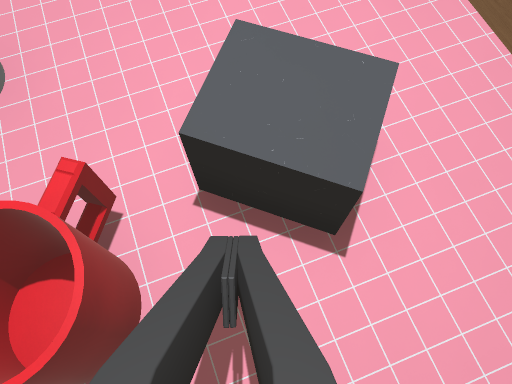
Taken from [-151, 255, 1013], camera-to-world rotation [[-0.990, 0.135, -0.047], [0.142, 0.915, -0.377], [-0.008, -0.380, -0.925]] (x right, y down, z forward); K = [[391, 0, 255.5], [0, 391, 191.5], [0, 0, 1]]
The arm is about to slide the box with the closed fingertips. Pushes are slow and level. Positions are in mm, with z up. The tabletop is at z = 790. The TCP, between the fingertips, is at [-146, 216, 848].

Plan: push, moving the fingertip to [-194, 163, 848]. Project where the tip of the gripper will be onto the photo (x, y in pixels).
[319, 134]

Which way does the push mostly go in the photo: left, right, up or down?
up

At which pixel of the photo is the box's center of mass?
[288, 133]

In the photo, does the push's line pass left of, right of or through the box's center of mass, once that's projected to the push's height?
Right of it

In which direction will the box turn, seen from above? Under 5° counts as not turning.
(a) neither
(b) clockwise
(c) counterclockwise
c

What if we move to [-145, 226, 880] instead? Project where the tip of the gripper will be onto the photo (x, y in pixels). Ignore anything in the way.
[229, 265]

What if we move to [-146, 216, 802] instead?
[239, 276]

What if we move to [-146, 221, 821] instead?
[238, 279]
